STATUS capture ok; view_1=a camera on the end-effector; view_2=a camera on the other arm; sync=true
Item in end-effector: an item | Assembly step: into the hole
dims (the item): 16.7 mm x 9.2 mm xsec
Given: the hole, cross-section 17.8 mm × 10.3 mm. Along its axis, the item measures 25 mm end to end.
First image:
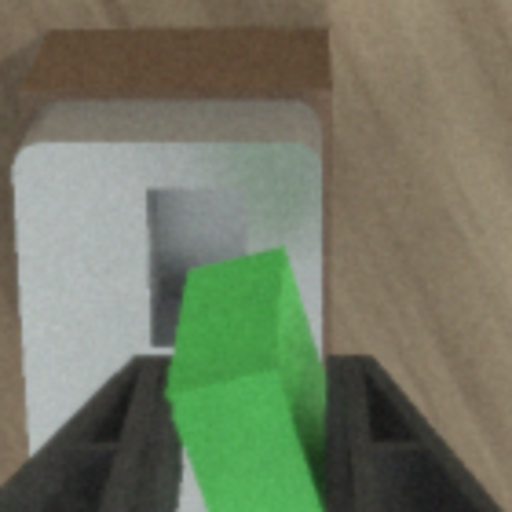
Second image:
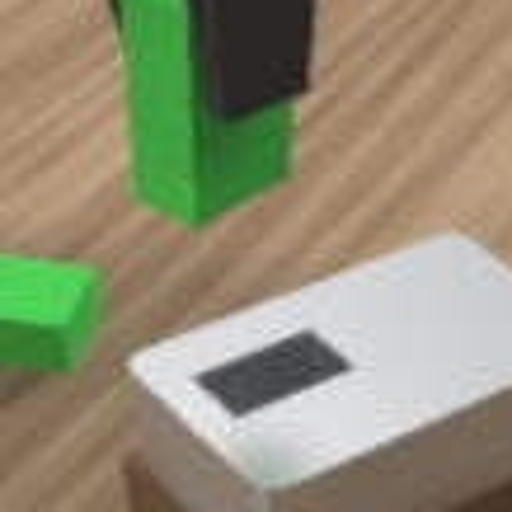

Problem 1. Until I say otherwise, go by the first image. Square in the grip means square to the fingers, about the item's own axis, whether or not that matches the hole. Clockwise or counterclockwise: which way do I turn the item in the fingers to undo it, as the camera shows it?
clockwise
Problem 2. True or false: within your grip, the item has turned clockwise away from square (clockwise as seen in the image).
False
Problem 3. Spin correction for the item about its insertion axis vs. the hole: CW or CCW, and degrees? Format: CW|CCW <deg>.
CW 16
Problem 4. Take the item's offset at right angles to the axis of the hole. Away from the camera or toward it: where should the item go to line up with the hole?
Away from it
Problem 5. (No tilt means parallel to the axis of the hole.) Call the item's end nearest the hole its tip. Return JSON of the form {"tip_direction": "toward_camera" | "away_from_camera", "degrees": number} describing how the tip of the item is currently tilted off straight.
{"tip_direction": "toward_camera", "degrees": 3}
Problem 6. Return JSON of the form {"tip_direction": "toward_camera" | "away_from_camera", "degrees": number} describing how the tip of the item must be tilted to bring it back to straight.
{"tip_direction": "away_from_camera", "degrees": 3}
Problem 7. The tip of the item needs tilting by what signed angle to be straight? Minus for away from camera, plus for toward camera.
-3°
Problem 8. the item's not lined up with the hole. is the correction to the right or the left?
to the left
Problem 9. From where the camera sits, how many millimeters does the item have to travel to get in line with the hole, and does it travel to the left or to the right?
6.9 mm, to the left
